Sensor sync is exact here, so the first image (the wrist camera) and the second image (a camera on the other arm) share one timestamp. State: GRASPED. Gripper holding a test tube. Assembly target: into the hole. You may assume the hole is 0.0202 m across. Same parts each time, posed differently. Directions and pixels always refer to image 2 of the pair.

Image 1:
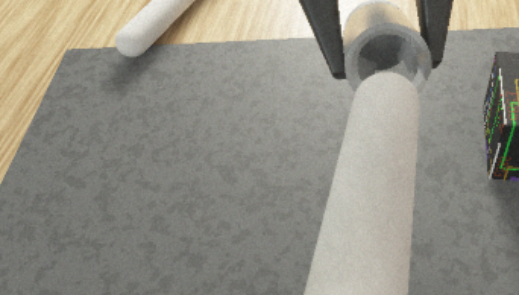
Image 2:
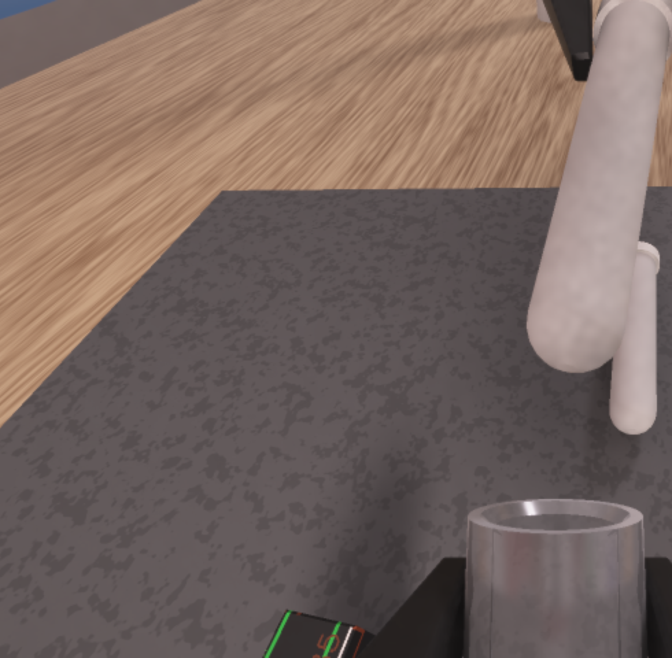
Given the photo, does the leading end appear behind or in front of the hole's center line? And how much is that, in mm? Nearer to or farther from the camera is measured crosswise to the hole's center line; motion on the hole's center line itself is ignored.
0 mm
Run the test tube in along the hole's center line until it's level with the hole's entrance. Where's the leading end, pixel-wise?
(567, 513)

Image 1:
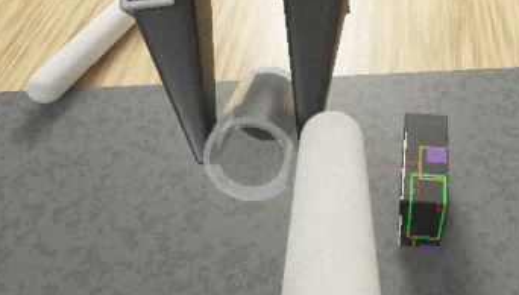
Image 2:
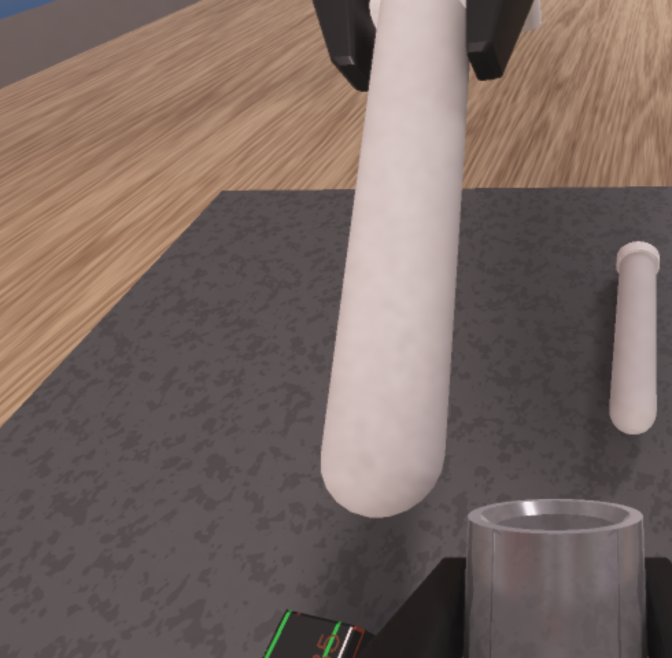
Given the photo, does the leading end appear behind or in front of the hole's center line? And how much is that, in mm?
3 mm in front
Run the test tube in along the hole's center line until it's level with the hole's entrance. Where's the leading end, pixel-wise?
(378, 523)

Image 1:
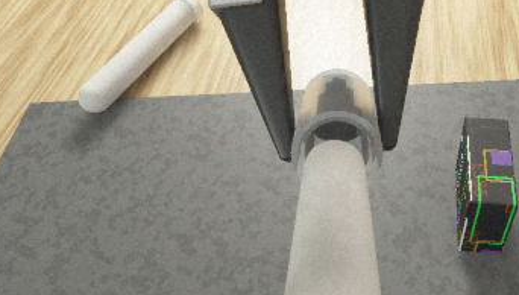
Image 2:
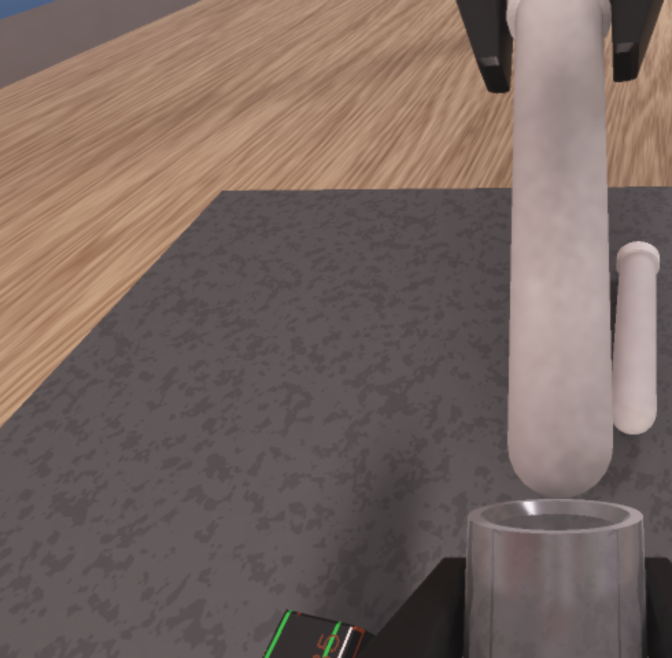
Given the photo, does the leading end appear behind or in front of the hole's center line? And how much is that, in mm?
0 mm
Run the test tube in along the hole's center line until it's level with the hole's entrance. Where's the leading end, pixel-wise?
(560, 512)

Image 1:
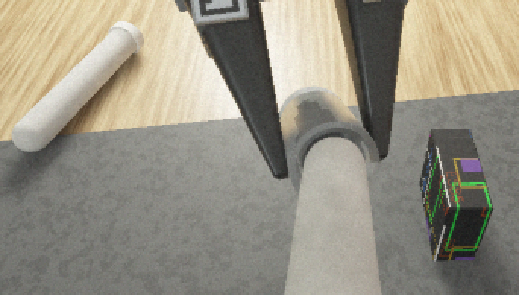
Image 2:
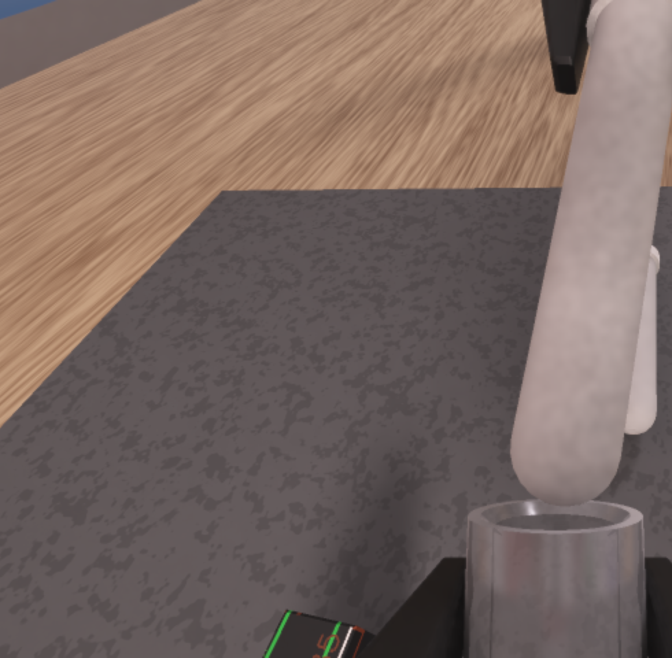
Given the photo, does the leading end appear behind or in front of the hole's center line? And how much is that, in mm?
4 mm in front
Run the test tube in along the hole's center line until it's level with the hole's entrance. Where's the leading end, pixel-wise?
(555, 518)

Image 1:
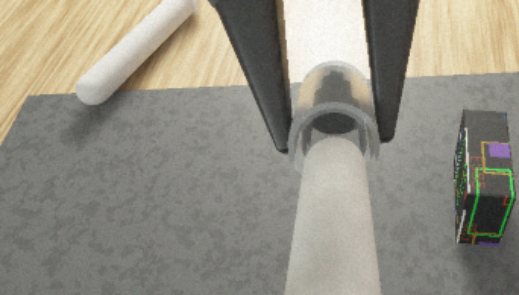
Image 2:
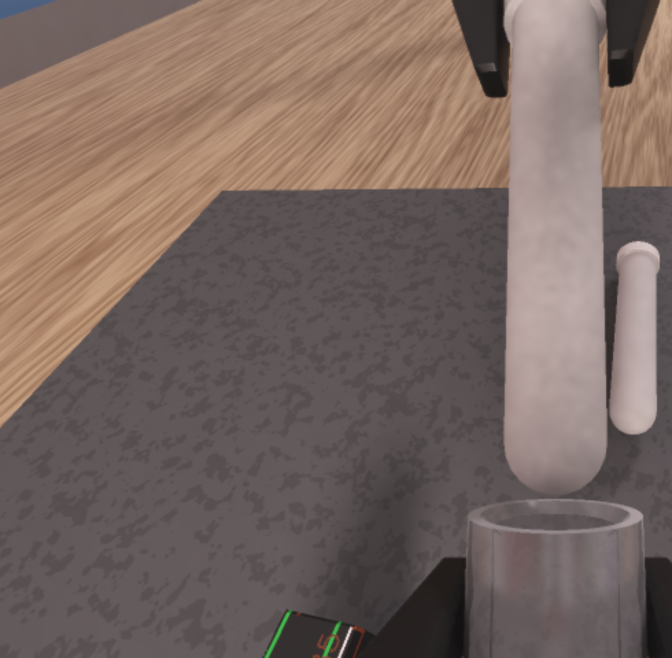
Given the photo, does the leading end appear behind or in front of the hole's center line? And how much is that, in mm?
2 mm behind
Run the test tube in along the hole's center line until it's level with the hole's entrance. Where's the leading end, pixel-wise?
(555, 510)

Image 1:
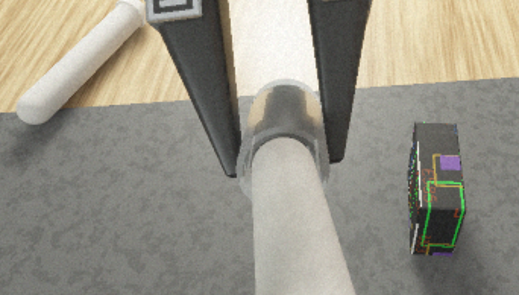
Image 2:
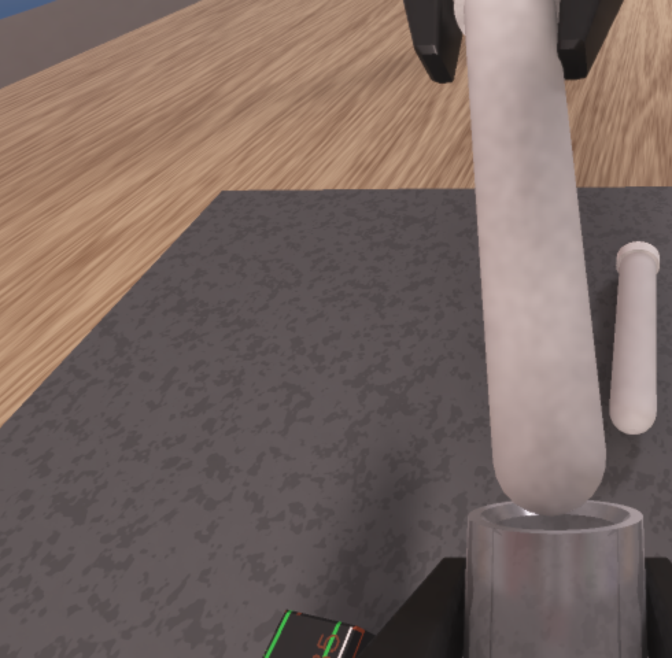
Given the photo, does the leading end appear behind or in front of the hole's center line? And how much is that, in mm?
5 mm in front
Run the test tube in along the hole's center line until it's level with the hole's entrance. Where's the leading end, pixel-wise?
(554, 519)
